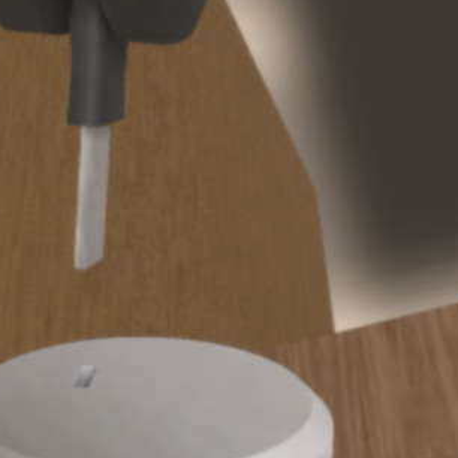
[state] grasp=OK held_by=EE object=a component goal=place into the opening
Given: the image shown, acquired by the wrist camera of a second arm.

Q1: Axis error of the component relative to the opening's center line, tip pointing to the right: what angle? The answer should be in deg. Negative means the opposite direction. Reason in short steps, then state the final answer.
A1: Tip at (88, 262)
20 mm back along its center line: (101, 23)
If it were straight, that would be at (85, 23)
The difference has a component of 16.2 px to the right
At about 12.37 px/mm, that's 16.2 / 12.37 = 1.3 mm
Its rear end leans asin(1.3 / 20) = 4° that way, so its tip points to the left
Answer: -4
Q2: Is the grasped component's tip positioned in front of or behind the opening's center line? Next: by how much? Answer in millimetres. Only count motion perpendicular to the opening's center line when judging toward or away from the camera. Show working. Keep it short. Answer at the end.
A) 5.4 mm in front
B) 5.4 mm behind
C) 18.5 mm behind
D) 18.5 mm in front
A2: Tip at (88, 262), opening at (85, 376)
Gap along the axis ≈ 12.5 mm
Pushed straight in, it lands at (90, 398)
Its miss has a component of 22.4 px toward the viewer
Scale that way ≈ 4.17 px/mm
Offset = 22.4 / 4.17 = 5.4 mm
Answer: A
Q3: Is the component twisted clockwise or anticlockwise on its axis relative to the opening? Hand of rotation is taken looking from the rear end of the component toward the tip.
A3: Clockwise
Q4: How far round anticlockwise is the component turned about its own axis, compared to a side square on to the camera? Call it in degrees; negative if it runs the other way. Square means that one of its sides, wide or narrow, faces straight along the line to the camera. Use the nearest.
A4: -18
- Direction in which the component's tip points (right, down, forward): [-0.06, 0.97, 0.23]
